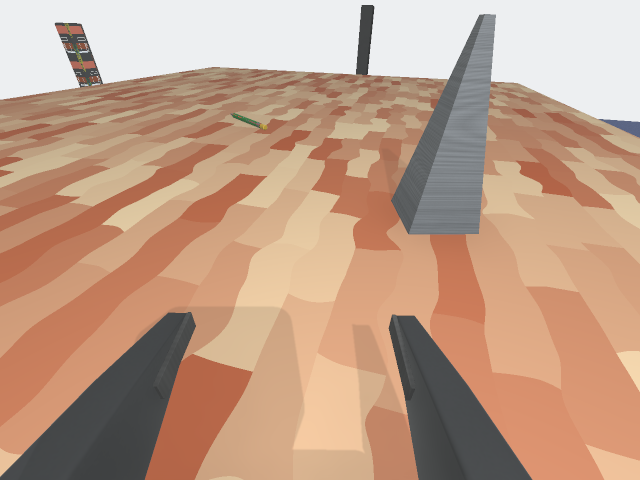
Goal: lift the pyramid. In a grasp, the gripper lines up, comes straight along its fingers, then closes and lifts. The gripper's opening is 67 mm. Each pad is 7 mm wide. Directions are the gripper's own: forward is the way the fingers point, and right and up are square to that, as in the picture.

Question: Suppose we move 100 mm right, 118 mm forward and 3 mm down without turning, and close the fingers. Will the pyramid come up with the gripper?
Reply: Yes.
